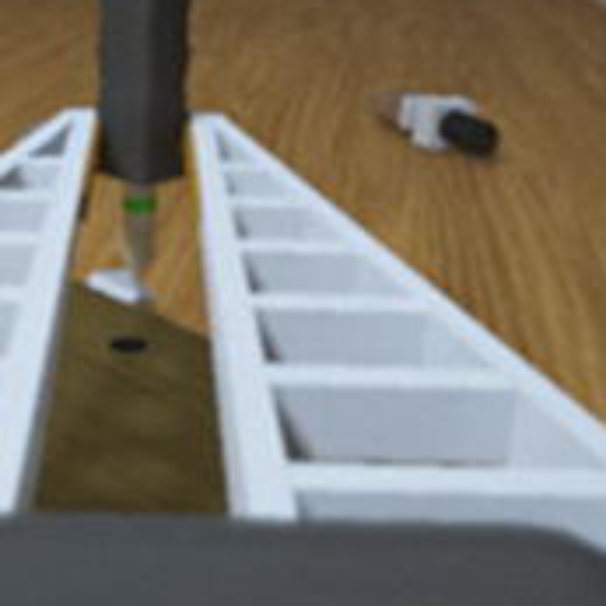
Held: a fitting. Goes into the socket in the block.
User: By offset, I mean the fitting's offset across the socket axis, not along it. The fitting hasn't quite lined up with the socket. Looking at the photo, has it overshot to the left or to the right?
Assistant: It has overshot to the right.
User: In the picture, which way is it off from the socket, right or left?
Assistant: right
